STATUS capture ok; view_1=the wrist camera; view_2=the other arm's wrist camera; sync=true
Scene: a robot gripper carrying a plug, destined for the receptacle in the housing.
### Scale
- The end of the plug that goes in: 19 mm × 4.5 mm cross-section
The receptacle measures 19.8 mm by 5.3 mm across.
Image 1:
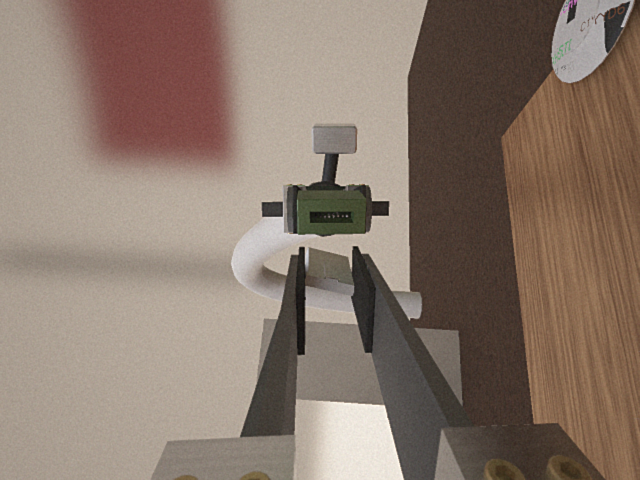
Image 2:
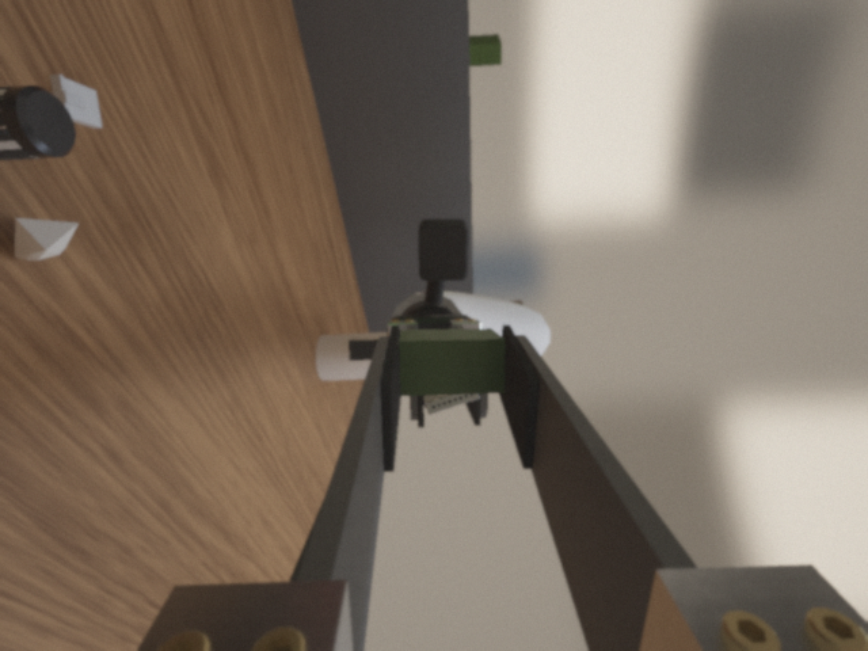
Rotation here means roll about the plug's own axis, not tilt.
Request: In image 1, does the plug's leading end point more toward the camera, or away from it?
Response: away
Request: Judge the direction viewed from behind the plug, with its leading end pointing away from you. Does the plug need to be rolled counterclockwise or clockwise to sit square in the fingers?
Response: counterclockwise
